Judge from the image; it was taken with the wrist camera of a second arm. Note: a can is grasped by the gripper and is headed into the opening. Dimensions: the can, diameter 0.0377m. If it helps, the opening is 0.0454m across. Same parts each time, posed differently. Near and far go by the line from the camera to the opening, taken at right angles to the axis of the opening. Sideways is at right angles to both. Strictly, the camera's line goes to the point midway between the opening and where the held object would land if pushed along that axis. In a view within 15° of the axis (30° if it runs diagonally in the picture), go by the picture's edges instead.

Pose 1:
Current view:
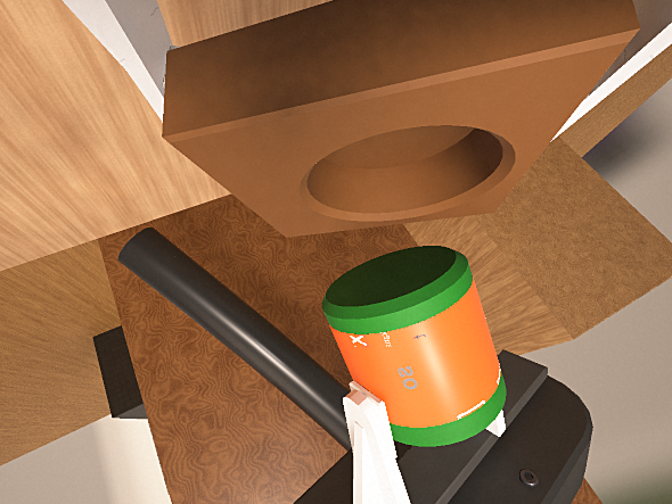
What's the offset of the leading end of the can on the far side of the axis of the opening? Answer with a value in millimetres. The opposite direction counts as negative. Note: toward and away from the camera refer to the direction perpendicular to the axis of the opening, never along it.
6.0
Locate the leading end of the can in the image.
[386, 273]

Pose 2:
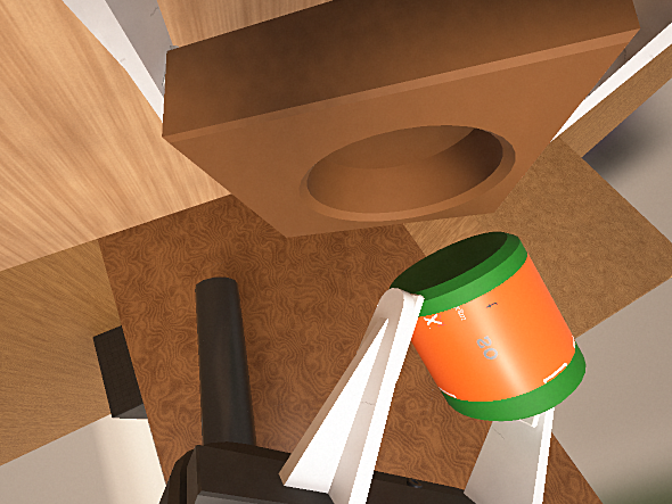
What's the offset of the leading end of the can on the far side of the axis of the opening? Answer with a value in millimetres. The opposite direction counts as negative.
18.8
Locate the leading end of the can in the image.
[443, 262]
